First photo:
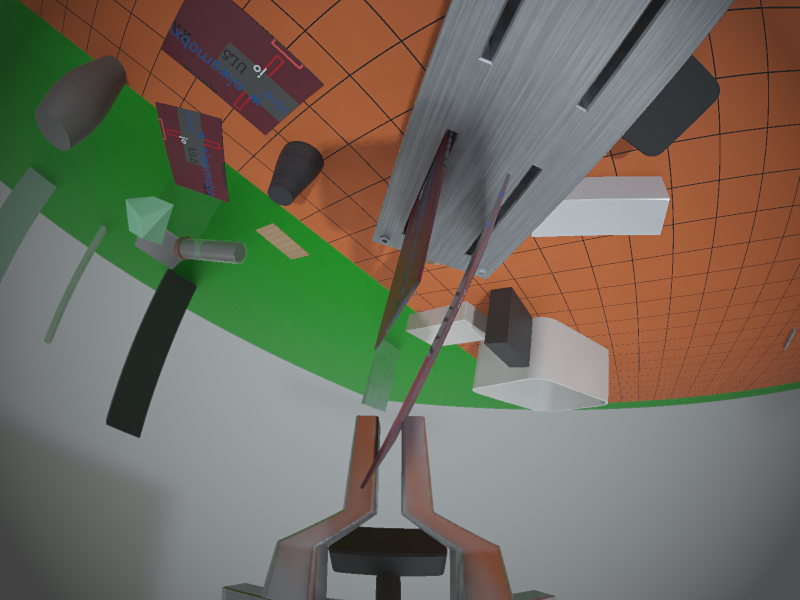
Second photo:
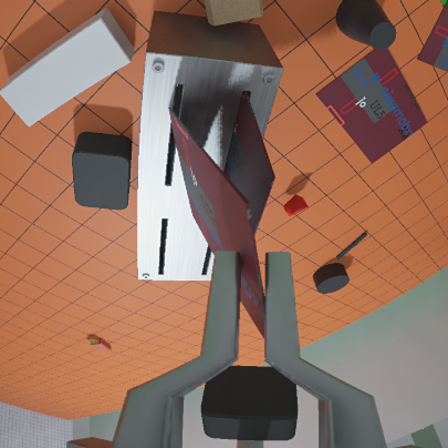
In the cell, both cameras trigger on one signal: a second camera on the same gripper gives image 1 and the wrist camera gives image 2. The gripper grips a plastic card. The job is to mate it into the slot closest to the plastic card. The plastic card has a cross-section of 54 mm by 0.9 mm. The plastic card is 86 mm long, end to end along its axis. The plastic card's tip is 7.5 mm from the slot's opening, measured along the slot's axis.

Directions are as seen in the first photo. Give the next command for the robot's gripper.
Swing the plastic card's back end 16 deg right and 14 deg toward the camera, pivoting on its tip. Roll it 15 deg clockwise, as seen from its back end. Move the plastic card 1 mm right and 9 mm away from the camera. Then slide it straight in.
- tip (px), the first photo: (495, 217)
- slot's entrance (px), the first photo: (497, 218)
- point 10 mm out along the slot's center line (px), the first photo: (496, 239)
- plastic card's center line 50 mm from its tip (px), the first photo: (433, 356)
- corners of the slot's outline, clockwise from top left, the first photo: (533, 166), (540, 170), (470, 256), (465, 254)
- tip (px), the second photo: (181, 165)
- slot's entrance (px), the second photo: (172, 140)
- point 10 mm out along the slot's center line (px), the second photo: (173, 154)
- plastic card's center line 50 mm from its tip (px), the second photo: (216, 221)
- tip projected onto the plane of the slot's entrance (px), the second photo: (180, 154)
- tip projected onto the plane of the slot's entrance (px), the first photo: (496, 201)
